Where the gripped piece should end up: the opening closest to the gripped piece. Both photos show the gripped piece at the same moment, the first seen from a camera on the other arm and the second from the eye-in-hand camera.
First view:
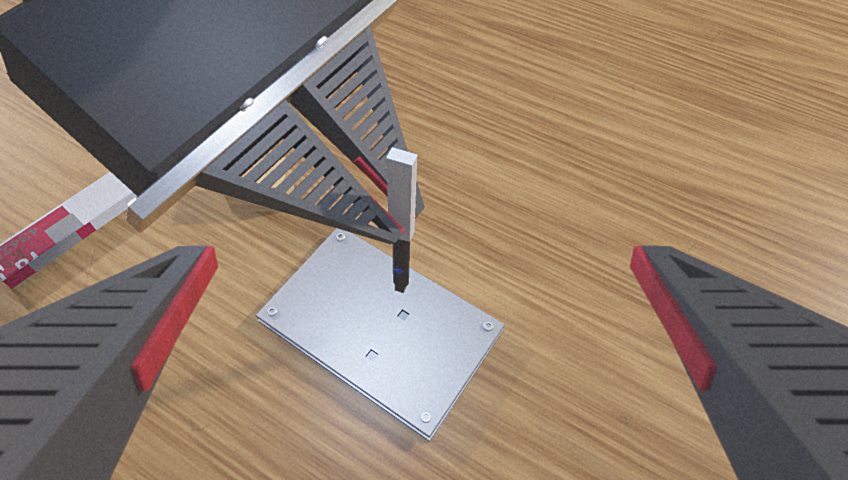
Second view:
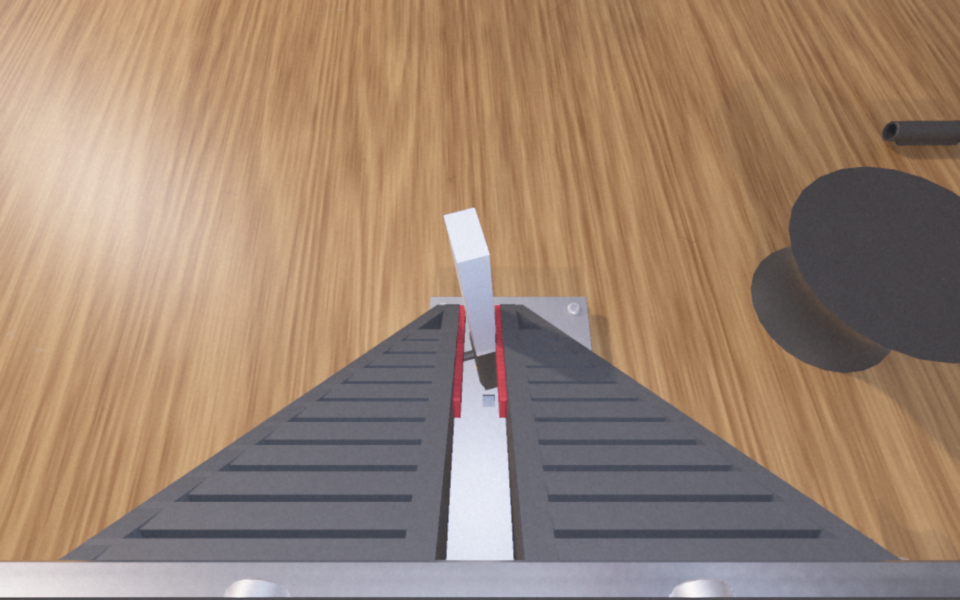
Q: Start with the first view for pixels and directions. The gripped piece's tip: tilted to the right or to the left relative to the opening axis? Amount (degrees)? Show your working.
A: Tip at (400, 288)
50 mm back along its center line: (401, 213)
If it were straight, that would be at (394, 218)
The difference has a component of 7.3 px to the right
At about 2.91 px/mm, that's 7.3 / 2.91 = 2.5 mm
Its top leans asin(2.5 / 50) = 3° that way, so its tip points to the left
So: Left, 3 deg

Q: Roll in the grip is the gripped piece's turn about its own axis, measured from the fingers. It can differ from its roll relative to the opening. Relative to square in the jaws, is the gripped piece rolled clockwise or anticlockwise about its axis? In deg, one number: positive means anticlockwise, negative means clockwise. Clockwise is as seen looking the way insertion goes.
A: 15

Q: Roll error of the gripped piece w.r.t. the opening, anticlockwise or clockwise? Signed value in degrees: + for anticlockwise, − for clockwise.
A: 15

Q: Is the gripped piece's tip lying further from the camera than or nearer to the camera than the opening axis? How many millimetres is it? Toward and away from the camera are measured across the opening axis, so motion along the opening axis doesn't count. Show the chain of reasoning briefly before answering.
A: The first view: tip at (400, 288), opening at (403, 314)
The second view: tip at (489, 382), opening at (488, 400)
Let g be the gap along the axis, d the offset away from the first view's camera, and s the offset to the right in the first view
s ≈ 0.0 mm
In the first view it looks 10.9 mm out along the axis: 0.44 g + 0.9 d = 10.9
In the second view it looks 5.2 mm out along the axis: 0.22 g - 0.69 d + 0.69 s = 5.2
Solving: g = 24.3 mm, d = 0.2 mm
So: Further, 0.2 mm

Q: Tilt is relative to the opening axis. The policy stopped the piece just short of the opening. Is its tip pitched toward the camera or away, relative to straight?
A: Its tip is pitched toward the camera.

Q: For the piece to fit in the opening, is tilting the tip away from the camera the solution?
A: Yes
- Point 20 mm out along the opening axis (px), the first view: (401, 293)
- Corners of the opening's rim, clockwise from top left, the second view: (482, 394), (494, 394), (495, 407), (482, 407)
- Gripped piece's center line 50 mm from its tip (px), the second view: (478, 314)
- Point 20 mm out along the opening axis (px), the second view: (489, 386)
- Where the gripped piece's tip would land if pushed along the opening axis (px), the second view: (488, 401)
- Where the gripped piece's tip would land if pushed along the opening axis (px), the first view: (403, 314)
